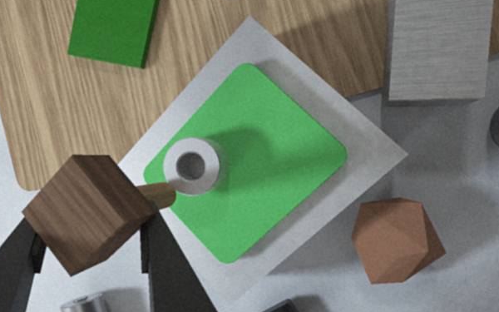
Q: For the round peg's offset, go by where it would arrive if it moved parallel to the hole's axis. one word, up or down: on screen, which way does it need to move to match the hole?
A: up
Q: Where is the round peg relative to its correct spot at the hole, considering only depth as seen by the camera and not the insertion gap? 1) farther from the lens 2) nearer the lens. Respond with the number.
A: 1
